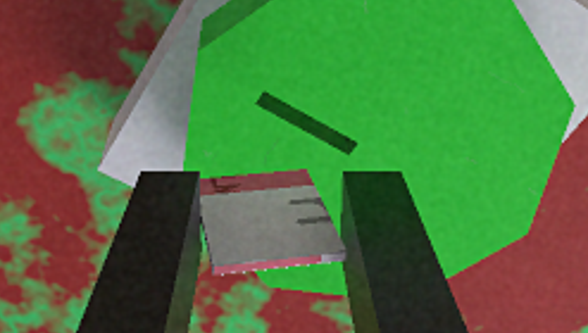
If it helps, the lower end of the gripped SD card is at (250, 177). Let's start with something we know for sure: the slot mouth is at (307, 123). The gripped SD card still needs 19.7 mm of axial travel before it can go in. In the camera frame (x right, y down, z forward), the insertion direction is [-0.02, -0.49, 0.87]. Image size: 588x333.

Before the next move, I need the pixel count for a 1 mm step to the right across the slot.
4.4
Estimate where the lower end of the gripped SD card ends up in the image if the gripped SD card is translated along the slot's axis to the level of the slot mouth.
(250, 134)
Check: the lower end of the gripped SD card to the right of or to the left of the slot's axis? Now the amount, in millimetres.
13.2 mm left
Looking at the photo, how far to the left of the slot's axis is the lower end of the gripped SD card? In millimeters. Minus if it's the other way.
13.2
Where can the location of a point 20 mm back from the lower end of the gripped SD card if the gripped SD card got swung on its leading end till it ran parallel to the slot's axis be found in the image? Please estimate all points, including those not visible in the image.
(250, 231)
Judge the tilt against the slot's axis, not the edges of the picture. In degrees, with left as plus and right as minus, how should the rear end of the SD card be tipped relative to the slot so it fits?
+10°
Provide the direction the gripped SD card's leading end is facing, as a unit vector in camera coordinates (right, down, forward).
[-0.19, -0.46, 0.87]
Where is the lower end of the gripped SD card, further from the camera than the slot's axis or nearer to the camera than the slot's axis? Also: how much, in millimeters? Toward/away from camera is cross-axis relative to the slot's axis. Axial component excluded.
1.8 mm further
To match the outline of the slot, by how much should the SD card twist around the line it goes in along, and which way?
Clockwise, 32°.
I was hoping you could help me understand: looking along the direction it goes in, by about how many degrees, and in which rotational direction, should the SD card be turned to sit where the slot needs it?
32° clockwise
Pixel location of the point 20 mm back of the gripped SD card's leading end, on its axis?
(268, 227)
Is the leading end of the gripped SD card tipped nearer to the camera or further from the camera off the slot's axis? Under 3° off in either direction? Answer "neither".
neither
